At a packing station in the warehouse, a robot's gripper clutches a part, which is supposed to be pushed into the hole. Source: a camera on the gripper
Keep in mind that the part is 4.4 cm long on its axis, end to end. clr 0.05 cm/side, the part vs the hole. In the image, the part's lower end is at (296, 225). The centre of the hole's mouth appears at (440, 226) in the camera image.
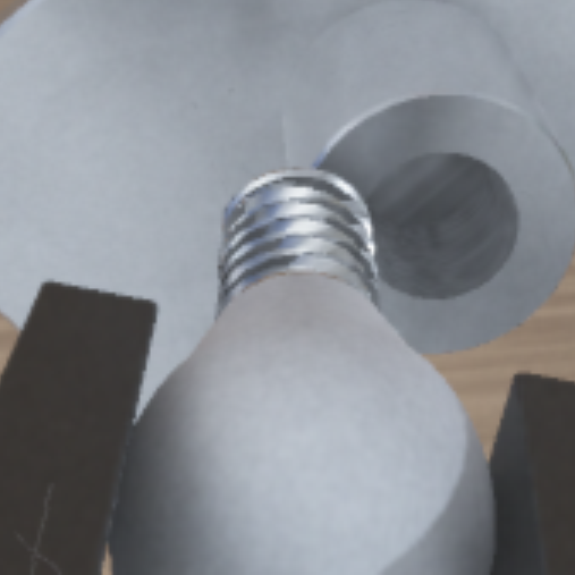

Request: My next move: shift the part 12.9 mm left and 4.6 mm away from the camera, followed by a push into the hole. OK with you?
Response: Not yet. That move goes the wrong way. Swing the part's back end 4 degrees right and 10 degrees towards the camera, pivoting on its leading end. Move the part 12.9 mm right and 4.6 mm away from the camera. Then guide it straight in.
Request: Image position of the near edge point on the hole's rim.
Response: (426, 154)
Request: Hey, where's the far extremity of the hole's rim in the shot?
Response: (453, 297)
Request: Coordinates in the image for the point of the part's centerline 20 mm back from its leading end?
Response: (300, 400)
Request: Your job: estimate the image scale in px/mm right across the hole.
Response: 10.7
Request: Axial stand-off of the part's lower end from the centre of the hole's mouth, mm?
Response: 2.4 mm
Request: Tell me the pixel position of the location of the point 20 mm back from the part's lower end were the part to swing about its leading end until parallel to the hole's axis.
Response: (310, 358)
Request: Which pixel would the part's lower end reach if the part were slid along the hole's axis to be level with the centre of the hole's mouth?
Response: (294, 212)
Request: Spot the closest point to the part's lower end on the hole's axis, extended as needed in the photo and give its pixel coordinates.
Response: (443, 240)
